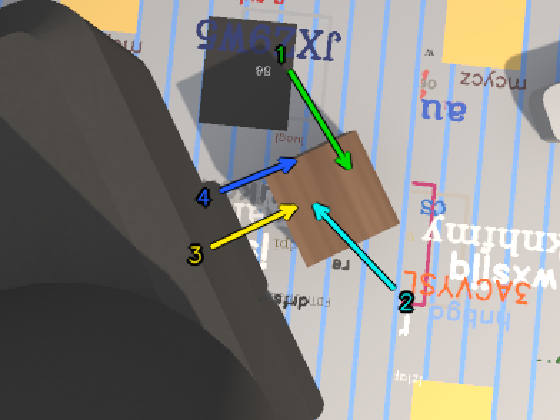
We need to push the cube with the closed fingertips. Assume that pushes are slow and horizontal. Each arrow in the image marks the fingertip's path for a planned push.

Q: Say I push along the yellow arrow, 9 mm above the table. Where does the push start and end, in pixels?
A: From (212, 246) to (294, 207)

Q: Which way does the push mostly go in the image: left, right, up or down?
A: right

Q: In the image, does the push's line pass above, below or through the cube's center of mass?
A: Through it

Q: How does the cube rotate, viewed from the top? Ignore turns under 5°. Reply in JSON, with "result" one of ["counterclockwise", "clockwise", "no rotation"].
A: {"result": "no rotation"}
